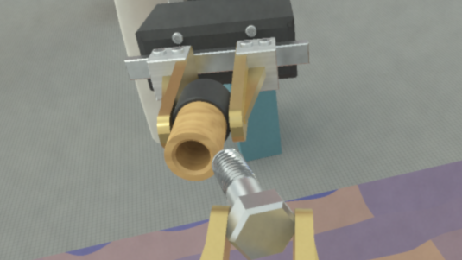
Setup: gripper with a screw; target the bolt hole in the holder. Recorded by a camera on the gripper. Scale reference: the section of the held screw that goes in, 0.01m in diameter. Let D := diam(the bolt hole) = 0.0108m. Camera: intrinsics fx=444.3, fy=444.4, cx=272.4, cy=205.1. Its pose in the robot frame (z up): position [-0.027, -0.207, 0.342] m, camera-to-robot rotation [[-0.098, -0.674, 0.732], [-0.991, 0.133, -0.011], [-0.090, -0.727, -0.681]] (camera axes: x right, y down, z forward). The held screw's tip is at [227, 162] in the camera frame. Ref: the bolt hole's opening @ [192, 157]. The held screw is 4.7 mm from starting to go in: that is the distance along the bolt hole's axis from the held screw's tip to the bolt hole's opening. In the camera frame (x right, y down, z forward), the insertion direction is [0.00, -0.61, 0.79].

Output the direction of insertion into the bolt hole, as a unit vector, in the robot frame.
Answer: [0.99, -0.09, -0.10]

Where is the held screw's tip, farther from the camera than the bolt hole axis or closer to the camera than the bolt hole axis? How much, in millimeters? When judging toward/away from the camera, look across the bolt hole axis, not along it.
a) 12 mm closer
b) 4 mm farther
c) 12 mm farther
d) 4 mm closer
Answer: d

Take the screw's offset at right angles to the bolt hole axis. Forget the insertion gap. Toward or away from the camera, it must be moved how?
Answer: Away from the camera

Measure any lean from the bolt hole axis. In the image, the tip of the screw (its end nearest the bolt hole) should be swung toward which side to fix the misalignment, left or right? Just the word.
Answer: right

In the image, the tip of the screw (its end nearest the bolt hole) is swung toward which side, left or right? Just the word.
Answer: left

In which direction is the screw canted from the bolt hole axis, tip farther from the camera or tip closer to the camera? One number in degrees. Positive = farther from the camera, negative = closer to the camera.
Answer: 7

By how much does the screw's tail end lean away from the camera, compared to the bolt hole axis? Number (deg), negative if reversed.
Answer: -7

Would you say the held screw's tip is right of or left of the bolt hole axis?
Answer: Right

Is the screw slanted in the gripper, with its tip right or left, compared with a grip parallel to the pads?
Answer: Left

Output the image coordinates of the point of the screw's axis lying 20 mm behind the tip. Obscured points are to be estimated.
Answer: [246, 198]

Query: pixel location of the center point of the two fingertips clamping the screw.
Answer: [262, 212]

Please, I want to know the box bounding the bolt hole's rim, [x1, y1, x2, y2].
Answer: [175, 142, 210, 172]

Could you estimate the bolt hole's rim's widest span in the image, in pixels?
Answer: 36

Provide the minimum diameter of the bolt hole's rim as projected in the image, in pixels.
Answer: 29

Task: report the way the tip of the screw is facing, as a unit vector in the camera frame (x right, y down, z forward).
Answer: [-0.34, -0.55, 0.77]

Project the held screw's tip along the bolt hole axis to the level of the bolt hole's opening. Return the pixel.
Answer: [228, 154]
